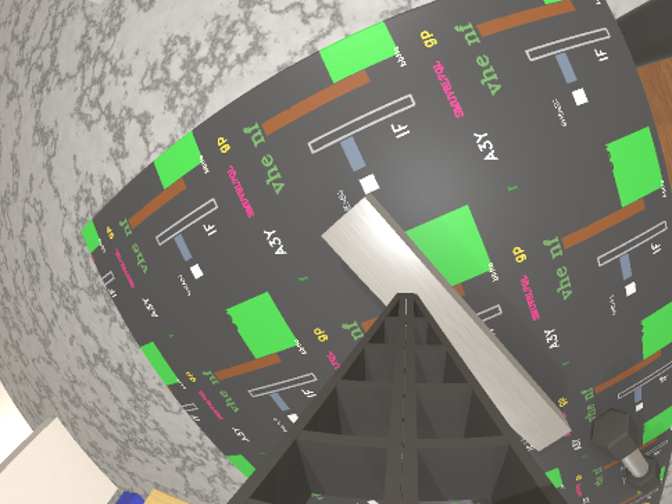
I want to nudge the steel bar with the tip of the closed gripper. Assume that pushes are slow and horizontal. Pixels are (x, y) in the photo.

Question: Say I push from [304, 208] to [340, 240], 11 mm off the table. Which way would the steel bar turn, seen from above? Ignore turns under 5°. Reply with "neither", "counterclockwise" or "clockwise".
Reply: neither
